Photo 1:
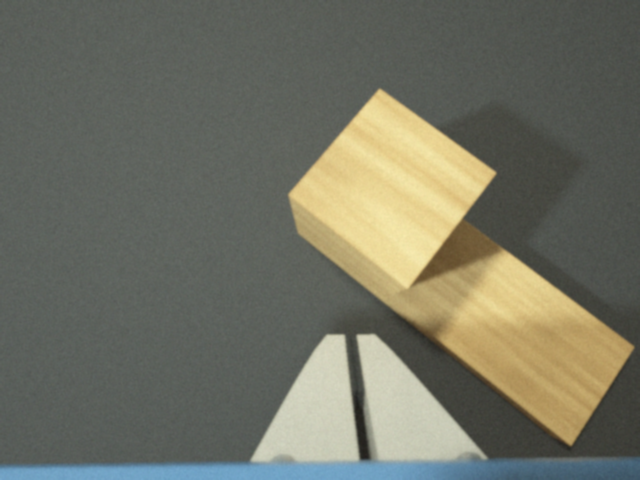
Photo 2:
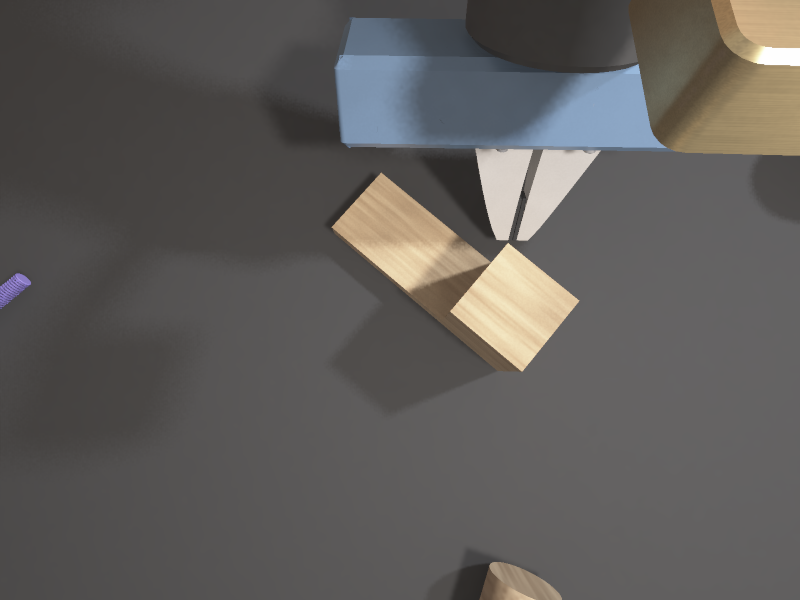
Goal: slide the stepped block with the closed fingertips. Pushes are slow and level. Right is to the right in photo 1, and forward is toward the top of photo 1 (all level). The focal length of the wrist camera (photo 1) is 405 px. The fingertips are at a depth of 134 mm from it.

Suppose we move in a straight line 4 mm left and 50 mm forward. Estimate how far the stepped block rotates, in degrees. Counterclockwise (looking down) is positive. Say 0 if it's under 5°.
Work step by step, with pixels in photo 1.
The push goes from (350, 342) to (337, 198).
In photo 1, it goes mostly up.
The center of mass is at (419, 245). Projected to the push's height, it's at (410, 251).
The push's line passes left of the center of mass.
Pushing up, left of the center of mass, turns it clockwise.
Answer: -22

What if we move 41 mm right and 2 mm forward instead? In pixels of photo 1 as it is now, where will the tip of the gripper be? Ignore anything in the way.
(473, 334)
